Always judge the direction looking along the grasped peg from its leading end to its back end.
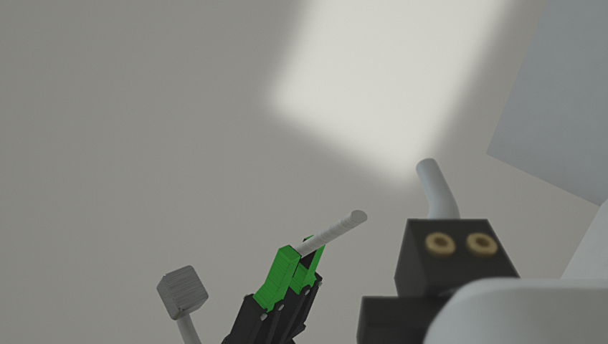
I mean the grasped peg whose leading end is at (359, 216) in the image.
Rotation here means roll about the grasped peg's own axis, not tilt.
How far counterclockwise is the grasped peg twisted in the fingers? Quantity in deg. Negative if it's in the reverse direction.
-10
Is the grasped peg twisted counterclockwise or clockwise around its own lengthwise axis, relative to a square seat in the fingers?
Clockwise
